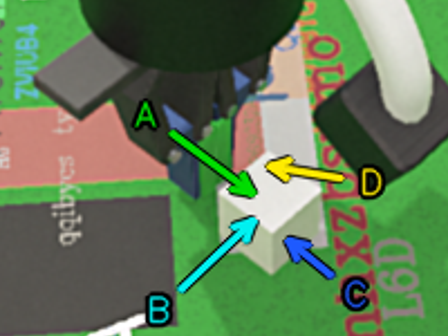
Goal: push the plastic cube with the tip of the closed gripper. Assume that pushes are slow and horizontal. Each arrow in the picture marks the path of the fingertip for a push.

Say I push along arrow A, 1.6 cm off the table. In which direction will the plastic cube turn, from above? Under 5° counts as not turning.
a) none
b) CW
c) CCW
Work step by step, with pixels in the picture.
The push goes from (172, 133) to (251, 192).
In the picture, it goes mostly right.
The center of mass is at (269, 213). Projected to the push's height, it's at (270, 207).
The push's line passes through the center of mass.
Pushing right, through the center of mass, slides it with almost no turn.
Answer: a
